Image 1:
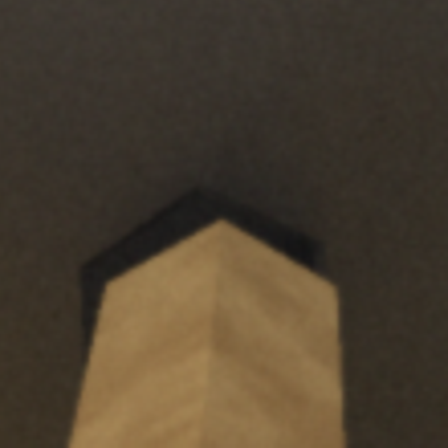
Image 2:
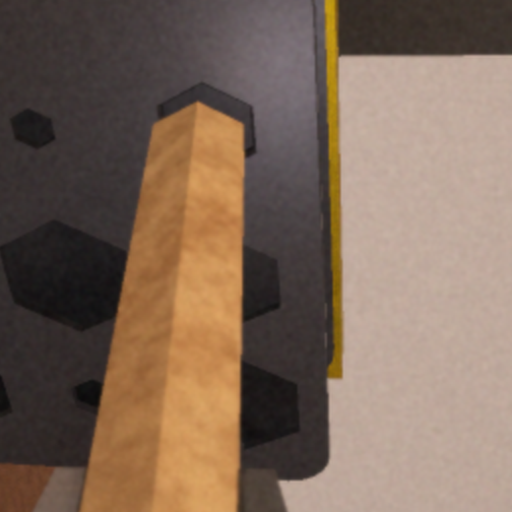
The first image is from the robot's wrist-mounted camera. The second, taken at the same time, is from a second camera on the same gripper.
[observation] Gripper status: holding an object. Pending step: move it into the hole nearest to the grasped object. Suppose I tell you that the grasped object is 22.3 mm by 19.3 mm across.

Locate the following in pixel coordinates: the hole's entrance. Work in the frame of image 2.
[206, 129]
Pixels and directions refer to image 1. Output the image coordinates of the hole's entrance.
[207, 326]
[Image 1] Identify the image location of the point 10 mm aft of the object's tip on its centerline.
[216, 405]
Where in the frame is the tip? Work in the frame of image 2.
[199, 143]
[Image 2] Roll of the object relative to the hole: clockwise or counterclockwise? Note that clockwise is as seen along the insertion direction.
Clockwise
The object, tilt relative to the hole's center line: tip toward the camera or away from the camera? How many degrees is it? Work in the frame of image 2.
Away, 3°
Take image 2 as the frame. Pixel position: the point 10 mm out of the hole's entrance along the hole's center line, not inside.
[199, 155]
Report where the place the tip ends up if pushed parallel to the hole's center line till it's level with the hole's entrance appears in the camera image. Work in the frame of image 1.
[217, 321]
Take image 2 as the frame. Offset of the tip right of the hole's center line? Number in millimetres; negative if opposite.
-1
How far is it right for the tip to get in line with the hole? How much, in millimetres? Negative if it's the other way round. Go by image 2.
1
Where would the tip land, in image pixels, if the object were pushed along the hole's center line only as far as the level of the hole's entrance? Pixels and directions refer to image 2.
[202, 131]
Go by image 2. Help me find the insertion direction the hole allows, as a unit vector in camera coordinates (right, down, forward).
[0.12, -0.53, 0.84]
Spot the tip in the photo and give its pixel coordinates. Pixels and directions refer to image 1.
[221, 345]
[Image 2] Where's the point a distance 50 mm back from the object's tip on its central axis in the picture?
[183, 302]
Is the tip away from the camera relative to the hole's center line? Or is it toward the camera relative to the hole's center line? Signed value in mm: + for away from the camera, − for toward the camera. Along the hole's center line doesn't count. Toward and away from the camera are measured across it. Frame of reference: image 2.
1
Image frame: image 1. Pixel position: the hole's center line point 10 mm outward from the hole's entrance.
[214, 380]
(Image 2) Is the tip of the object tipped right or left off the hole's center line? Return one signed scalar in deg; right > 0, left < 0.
-6
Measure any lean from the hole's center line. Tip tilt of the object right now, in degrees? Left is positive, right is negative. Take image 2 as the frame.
+6°
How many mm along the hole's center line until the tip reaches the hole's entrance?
5 mm
